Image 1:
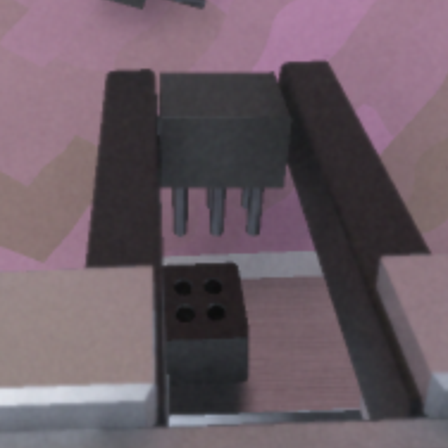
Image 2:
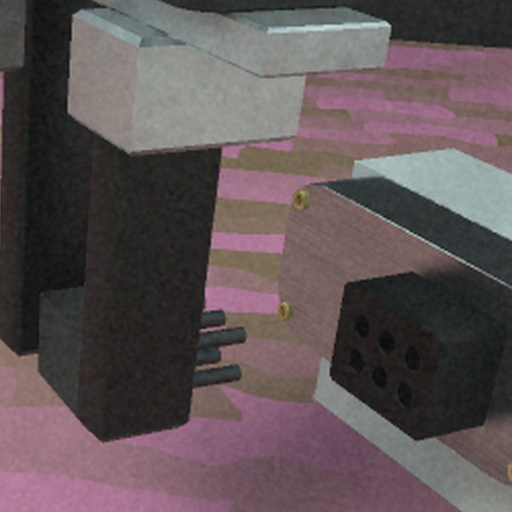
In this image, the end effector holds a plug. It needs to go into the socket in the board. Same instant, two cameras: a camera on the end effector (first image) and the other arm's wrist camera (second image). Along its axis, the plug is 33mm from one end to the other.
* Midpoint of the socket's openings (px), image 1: (184, 299)
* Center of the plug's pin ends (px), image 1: (214, 217)
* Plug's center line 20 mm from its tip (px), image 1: (218, 145)
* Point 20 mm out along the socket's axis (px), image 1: (181, 243)
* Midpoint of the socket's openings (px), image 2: (381, 360)
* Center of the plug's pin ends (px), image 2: (219, 336)
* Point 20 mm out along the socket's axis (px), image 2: (301, 376)
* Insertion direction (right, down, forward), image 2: [0.90, -0.20, 0.38]
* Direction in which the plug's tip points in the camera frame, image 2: [0.92, -0.18, 0.34]
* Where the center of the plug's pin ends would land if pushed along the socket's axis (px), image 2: (366, 309)
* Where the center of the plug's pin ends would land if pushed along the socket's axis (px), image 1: (216, 326)
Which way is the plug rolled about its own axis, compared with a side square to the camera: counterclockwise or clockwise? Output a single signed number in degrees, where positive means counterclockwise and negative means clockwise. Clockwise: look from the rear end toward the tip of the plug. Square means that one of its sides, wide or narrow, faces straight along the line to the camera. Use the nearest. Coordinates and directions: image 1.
8
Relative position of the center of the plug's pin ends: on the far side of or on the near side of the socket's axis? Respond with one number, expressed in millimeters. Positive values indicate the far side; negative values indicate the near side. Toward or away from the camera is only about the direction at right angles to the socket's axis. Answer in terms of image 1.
-7.6
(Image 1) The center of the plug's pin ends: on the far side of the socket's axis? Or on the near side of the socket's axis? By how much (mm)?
7.6 mm to the near side
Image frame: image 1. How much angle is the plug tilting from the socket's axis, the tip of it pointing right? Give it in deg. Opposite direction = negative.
-3
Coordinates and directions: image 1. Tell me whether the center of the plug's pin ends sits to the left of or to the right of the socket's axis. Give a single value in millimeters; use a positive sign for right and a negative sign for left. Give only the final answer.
7.9
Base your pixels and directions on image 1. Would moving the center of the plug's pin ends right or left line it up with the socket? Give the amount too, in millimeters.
7.9 mm left
